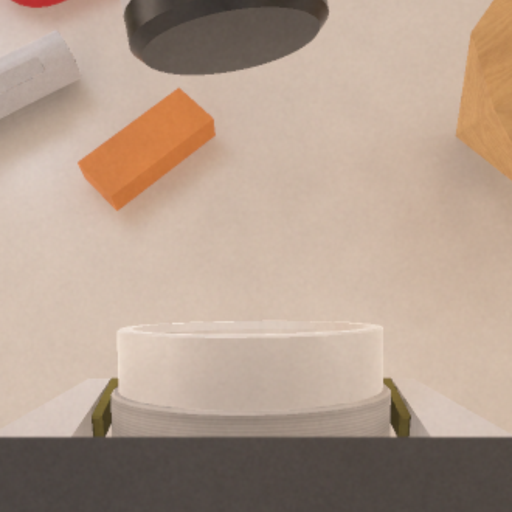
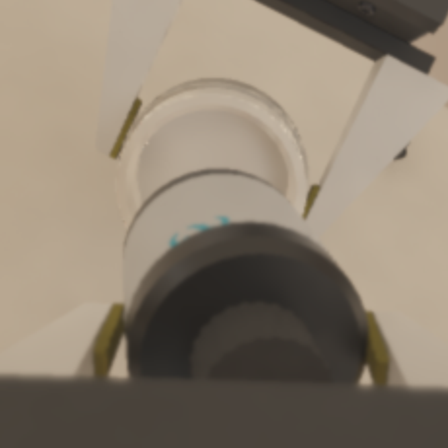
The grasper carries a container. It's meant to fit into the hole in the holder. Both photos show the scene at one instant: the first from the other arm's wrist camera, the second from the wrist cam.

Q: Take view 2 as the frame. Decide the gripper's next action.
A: Tilt the container's back end 9.6 degrees left, pivoting on its leading end. Move the container 4 mm left. Then slide it straight in.
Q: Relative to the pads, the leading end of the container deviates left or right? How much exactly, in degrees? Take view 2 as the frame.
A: Left, 9.6 degrees
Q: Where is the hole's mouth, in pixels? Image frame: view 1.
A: x=250, y=326
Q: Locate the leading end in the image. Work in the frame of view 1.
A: x=231, y=45
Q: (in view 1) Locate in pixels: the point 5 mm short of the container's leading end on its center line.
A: x=226, y=18
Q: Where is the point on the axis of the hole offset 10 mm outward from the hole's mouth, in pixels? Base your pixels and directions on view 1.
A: x=249, y=276
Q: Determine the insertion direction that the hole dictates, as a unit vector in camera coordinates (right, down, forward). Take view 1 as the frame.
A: [0.01, 1.00, 0.08]
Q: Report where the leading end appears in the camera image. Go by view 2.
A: x=214, y=255
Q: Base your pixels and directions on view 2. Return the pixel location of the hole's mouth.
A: x=210, y=190
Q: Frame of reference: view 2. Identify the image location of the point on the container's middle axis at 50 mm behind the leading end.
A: x=256, y=368
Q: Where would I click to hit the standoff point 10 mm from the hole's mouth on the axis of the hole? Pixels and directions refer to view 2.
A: x=209, y=200
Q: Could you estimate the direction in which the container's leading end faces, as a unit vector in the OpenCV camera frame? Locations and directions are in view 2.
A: [-0.15, -0.34, 0.93]
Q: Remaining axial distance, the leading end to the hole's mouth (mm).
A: 54 mm
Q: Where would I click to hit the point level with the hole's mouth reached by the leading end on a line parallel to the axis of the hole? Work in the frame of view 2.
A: x=223, y=190
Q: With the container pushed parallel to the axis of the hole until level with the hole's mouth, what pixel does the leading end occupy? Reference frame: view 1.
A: x=234, y=327
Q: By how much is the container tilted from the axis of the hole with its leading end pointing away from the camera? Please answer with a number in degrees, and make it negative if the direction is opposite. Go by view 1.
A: 3.6
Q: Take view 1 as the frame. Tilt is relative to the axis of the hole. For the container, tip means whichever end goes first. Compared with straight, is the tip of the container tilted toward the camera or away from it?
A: The tip is tilted 3.6° away from the camera.
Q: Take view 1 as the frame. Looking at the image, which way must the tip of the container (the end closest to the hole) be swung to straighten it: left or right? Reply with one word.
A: left
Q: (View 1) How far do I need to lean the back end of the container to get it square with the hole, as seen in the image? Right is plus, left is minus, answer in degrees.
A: 8.9°
